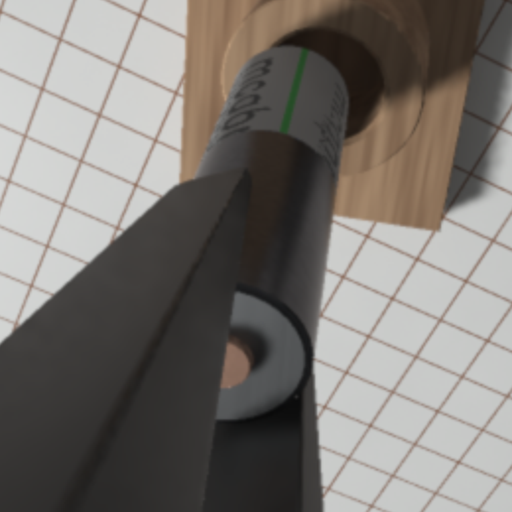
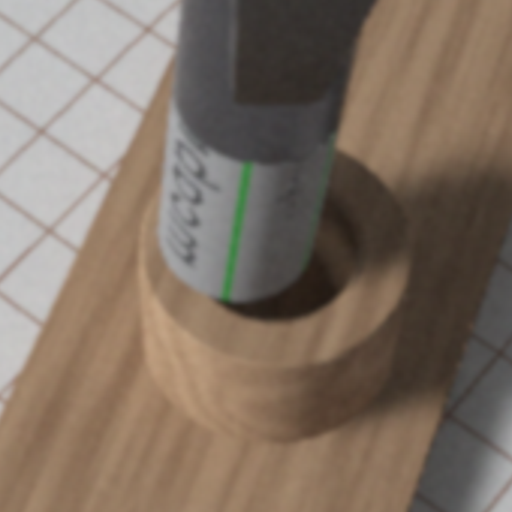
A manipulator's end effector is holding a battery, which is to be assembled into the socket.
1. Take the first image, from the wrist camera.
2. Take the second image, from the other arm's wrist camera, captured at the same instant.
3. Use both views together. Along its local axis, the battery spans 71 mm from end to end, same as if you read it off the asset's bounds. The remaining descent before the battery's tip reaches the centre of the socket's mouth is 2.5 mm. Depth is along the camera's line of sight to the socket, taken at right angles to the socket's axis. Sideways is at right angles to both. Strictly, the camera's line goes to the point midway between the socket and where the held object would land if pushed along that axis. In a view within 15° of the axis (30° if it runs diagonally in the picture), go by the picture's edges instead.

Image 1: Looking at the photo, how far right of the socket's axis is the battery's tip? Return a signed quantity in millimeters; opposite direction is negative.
-4.8
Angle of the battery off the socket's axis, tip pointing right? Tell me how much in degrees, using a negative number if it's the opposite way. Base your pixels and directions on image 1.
-3
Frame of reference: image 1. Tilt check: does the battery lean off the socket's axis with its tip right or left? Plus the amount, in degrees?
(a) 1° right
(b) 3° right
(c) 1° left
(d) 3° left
d
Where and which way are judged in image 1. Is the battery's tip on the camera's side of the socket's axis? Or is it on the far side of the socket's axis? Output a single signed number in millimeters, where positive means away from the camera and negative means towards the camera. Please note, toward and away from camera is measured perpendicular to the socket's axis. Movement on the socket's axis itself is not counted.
3.0
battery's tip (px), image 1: [290, 99]
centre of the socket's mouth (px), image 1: [322, 89]
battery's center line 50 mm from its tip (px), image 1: [248, 256]
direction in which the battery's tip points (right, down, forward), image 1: [-0.03, -0.45, 0.89]
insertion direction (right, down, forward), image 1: [0.03, -0.44, 0.90]
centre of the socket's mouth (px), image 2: [276, 245]
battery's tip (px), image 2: [235, 234]
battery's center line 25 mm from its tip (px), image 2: [252, 130]
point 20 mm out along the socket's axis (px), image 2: [283, 163]
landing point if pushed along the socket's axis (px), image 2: [234, 244]
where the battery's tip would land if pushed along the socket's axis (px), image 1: [293, 93]
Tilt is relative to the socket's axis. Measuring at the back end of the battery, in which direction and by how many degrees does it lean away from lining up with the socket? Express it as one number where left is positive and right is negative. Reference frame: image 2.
-3°
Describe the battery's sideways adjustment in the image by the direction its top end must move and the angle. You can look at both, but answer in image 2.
Left, 3°
